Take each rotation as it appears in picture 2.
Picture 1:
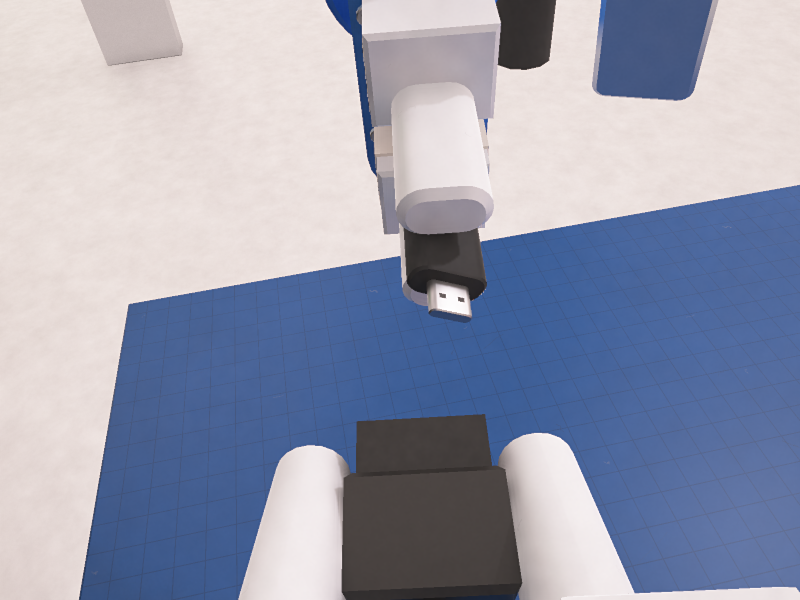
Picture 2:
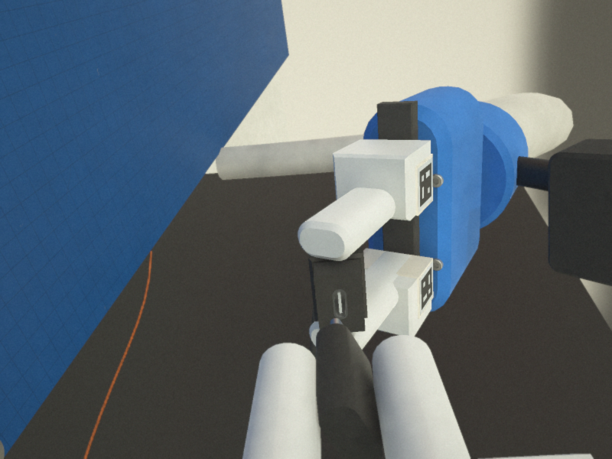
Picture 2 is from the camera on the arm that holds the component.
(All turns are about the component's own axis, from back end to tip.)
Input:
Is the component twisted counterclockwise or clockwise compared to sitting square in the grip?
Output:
Counterclockwise
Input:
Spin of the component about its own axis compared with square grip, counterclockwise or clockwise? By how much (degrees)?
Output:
Counterclockwise, 24°
